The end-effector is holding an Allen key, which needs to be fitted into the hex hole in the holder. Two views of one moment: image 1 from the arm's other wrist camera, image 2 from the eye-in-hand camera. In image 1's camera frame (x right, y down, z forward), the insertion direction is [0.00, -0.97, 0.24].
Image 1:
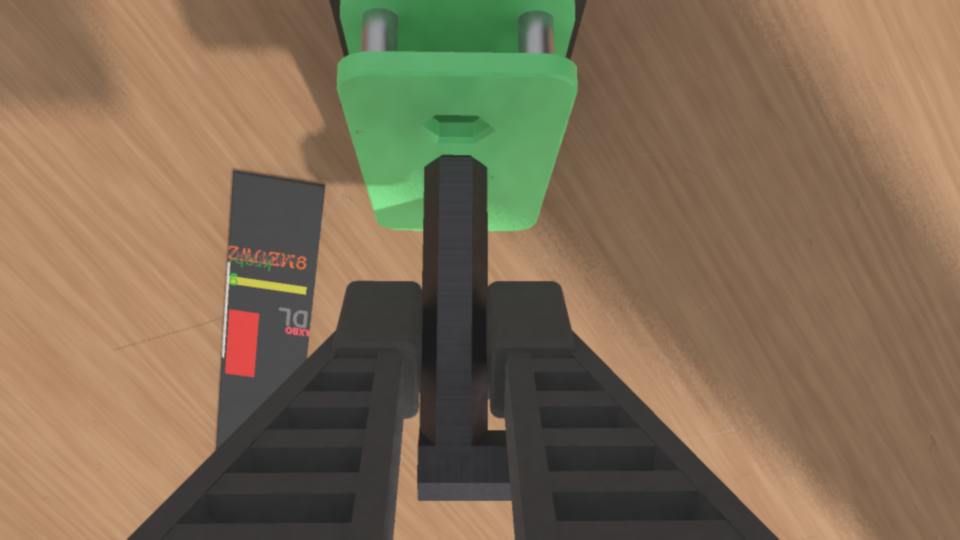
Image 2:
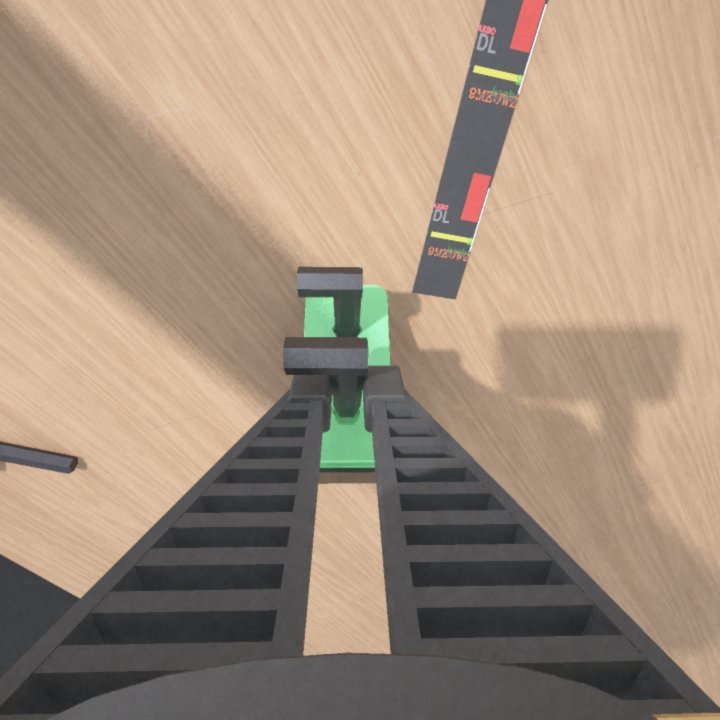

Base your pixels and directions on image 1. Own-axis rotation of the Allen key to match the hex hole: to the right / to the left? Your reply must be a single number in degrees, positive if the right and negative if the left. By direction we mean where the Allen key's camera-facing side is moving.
0

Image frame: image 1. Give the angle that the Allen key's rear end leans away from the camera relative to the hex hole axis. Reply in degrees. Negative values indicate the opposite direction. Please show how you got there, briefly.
If it were straight, the Allen key would be seen about 69° from end-on
It's seen about 69° from end-on
Its rear end leans 69 - 69 = 0°
Answer: 0

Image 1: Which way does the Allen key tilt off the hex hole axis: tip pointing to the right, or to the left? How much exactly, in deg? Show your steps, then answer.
Tip at (456, 163)
30 mm back along its center line: (454, 365)
If it were straight, that would be at (454, 365)
The difference has a component of 0.8 px to the left
At about 7.16 px/mm, that's 0.8 / 7.16 = 0.1 mm
Its rear end leans asin(0.1 / 30) = 0° that way
Answer: 0°

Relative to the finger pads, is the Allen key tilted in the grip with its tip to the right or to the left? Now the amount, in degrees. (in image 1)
0°
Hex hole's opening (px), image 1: (456, 129)
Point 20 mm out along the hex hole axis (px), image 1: (455, 258)
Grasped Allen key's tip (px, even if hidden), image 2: (346, 406)
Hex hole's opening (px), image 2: (346, 410)
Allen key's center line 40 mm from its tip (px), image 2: (348, 361)
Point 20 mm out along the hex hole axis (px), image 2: (347, 393)
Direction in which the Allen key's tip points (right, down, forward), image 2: [-0.04, 0.38, 0.92]
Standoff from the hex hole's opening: 5.4 mm
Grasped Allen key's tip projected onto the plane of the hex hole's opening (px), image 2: (346, 410)
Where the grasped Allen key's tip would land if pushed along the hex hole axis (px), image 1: (456, 130)
